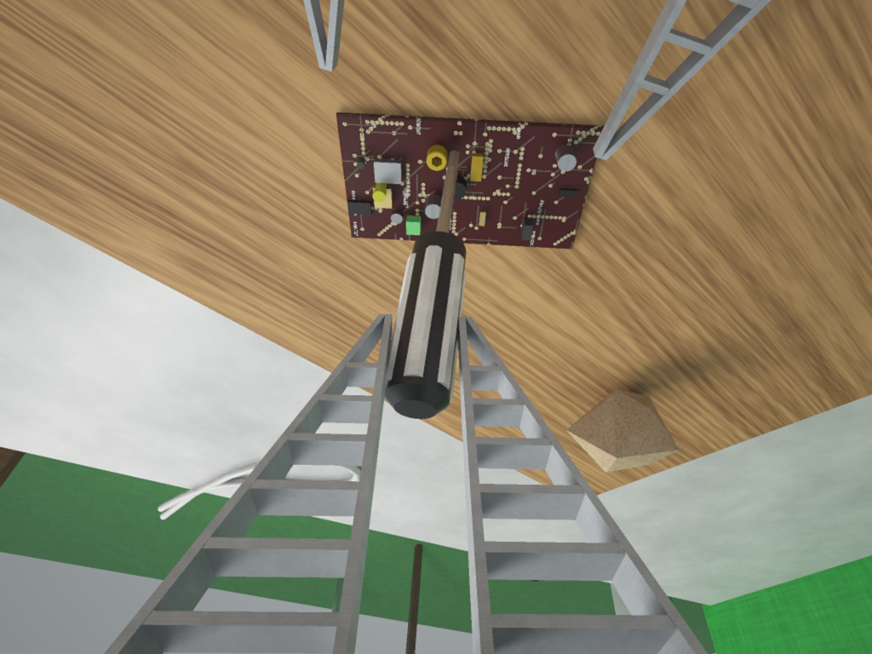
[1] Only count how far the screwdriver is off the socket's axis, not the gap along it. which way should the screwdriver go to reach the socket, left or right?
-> left
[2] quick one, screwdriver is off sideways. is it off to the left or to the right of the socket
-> to the right
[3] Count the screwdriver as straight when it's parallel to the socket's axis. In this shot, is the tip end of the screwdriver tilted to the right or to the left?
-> It's tilted to the right.
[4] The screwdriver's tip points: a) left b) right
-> b
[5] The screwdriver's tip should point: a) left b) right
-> a
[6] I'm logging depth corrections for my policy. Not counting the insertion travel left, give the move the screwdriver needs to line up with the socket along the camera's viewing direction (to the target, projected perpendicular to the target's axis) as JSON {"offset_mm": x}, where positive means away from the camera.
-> {"offset_mm": 3.9}
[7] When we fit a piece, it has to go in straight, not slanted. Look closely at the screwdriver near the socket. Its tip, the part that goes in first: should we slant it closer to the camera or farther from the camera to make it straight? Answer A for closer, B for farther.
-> B
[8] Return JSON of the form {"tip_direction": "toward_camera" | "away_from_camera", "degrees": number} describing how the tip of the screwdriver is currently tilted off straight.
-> {"tip_direction": "toward_camera", "degrees": 9.7}
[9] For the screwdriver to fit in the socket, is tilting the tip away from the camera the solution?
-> Yes
